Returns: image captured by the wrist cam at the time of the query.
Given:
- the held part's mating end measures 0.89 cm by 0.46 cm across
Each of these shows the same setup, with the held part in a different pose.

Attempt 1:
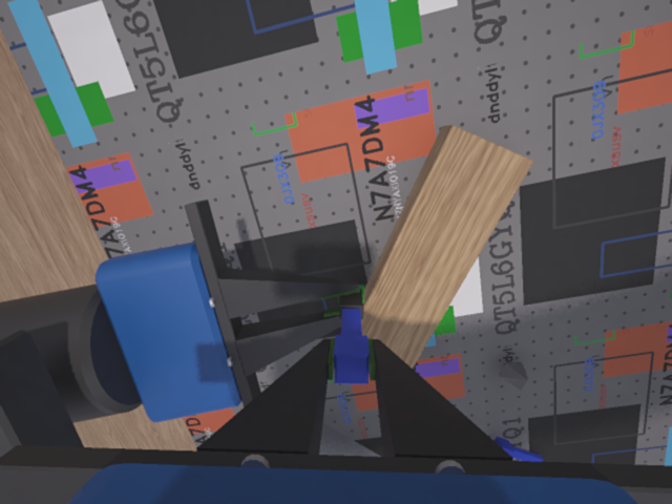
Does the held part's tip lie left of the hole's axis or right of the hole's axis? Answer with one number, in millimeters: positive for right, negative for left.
0.0

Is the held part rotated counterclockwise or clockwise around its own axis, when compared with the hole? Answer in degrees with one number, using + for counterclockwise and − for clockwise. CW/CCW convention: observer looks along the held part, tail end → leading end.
0

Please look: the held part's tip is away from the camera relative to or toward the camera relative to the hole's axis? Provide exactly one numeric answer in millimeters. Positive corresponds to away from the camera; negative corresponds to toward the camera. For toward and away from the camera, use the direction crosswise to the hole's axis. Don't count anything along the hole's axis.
0.0
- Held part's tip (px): [351, 313]

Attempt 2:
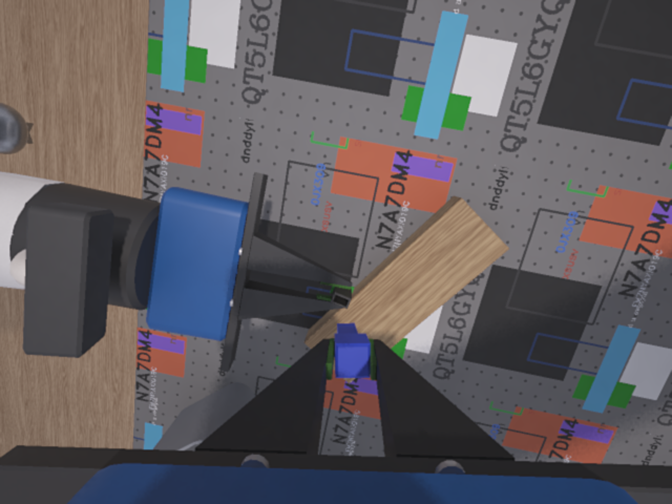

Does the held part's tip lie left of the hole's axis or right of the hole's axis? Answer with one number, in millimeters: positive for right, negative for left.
3.9

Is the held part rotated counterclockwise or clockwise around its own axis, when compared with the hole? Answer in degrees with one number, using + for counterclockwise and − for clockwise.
23

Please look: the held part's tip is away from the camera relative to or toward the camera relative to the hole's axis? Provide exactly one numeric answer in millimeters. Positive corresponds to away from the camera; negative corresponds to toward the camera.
0.2
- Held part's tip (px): [345, 327]

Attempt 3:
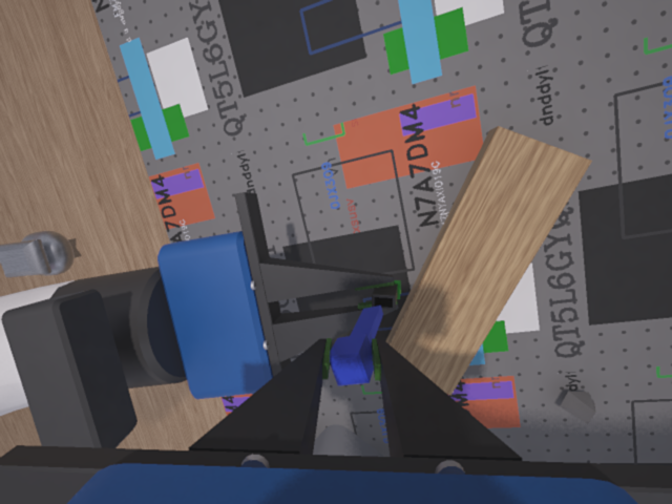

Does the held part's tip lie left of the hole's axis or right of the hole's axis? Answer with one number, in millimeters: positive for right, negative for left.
-3.3

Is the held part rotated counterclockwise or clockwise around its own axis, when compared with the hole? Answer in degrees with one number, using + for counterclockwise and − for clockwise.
17

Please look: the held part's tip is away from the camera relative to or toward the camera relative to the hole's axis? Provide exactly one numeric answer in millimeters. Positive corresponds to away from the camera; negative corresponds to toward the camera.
4.9
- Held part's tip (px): [373, 311]

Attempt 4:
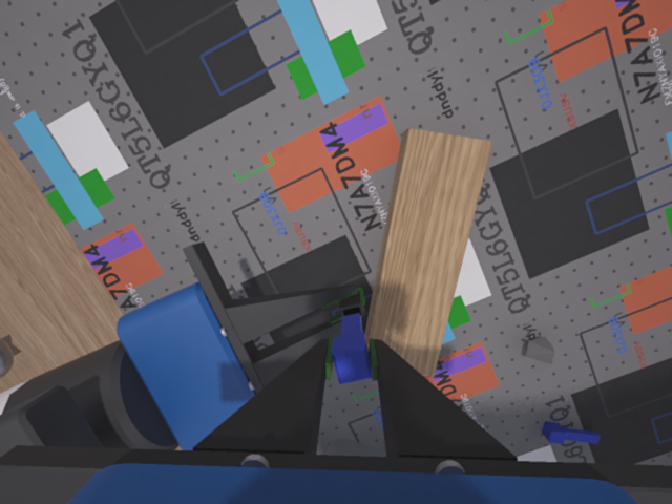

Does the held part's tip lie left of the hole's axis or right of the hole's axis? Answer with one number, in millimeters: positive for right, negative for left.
0.0

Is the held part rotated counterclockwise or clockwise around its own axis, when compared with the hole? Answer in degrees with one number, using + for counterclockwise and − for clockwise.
0

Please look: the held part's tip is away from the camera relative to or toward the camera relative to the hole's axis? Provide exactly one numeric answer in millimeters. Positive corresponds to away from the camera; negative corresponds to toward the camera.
0.0
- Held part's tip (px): [352, 319]

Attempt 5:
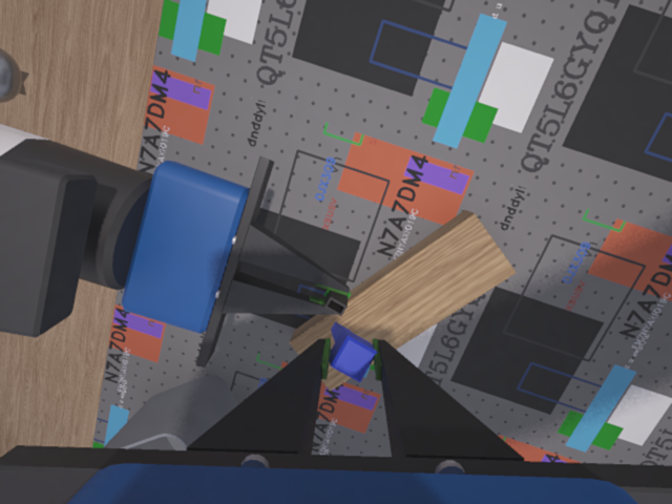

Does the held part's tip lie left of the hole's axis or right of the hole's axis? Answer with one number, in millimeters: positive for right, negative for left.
4.0

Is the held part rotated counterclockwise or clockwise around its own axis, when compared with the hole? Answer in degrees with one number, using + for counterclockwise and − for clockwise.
-1

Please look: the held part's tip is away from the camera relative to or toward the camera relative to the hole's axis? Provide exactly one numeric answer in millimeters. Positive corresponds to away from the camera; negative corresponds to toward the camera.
2.2
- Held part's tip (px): [340, 330]

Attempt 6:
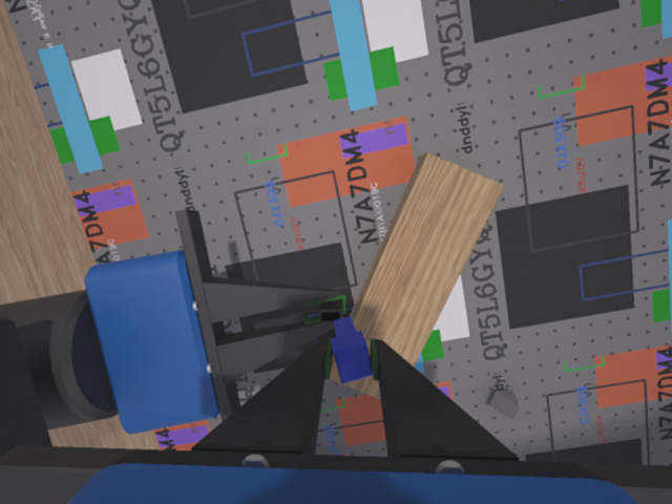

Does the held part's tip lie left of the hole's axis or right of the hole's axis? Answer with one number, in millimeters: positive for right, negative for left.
6.9

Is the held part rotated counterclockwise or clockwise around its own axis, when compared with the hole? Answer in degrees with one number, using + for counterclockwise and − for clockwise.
15

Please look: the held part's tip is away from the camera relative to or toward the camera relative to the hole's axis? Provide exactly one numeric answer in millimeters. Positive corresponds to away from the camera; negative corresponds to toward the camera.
0.7
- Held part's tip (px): [343, 322]

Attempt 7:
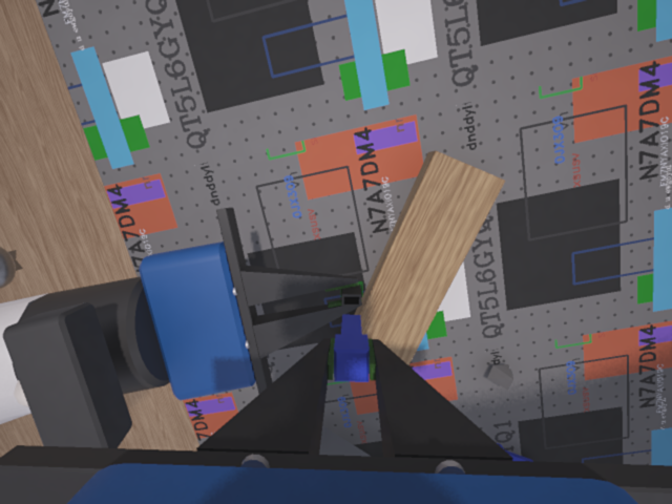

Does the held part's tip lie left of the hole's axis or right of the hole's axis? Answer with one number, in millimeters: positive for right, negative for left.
0.0

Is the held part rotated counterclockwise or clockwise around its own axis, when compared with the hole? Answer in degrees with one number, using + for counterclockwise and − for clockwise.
0

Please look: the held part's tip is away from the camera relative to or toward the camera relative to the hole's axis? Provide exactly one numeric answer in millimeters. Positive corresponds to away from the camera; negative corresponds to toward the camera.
0.0
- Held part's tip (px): [351, 319]

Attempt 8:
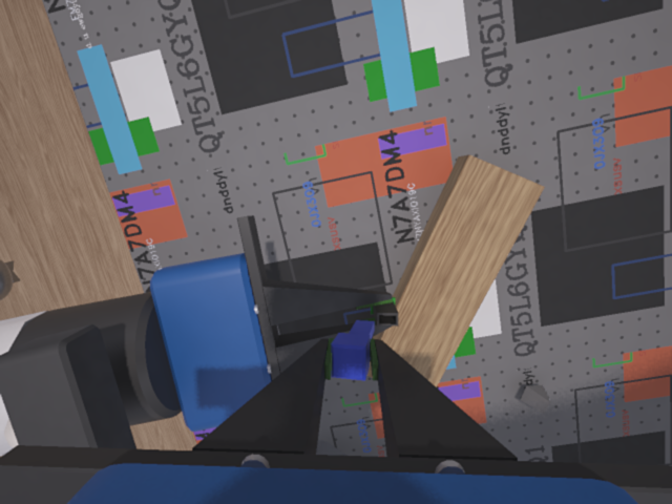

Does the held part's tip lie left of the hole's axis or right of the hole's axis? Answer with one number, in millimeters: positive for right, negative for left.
-11.7

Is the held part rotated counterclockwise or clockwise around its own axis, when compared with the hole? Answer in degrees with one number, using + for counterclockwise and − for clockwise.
0

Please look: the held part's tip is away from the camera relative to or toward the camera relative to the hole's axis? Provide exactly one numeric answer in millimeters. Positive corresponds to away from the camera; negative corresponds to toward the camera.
-3.3
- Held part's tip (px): [365, 325]
